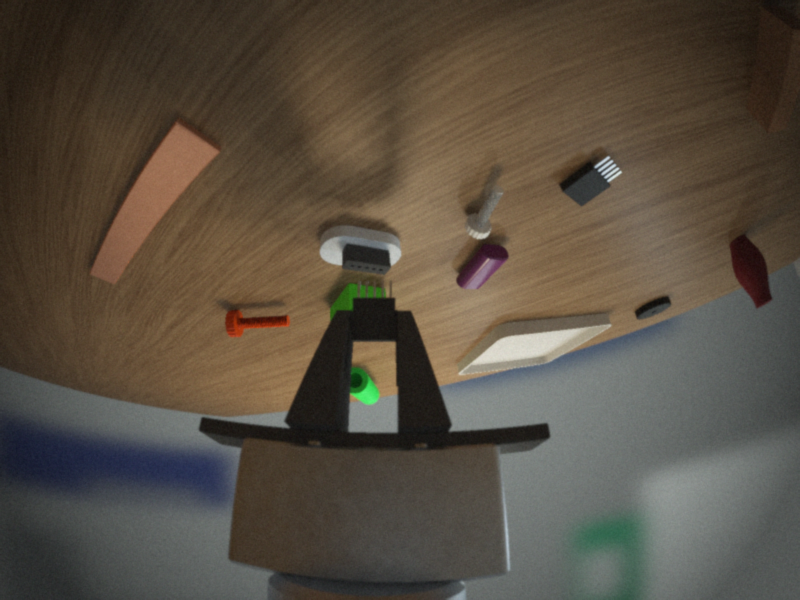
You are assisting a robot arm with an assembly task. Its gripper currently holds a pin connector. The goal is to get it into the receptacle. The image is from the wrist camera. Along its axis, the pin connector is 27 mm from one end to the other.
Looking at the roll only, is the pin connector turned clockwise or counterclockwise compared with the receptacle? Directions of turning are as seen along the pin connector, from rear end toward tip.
counterclockwise
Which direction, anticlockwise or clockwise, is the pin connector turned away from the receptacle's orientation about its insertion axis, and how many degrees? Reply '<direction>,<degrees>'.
anticlockwise,25
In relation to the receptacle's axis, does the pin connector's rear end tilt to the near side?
no
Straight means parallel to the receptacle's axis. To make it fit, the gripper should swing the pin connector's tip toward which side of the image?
Left
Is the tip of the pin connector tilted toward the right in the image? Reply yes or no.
yes
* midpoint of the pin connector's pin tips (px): [374, 281]
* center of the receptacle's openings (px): [366, 267]
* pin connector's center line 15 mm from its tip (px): [374, 313]
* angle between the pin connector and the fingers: 22 degrees
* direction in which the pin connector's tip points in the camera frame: [0.00, -0.95, 0.30]
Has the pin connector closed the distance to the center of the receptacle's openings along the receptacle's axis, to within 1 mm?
no
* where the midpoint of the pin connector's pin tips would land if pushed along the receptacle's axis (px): [373, 266]
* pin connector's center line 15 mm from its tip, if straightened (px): [377, 312]
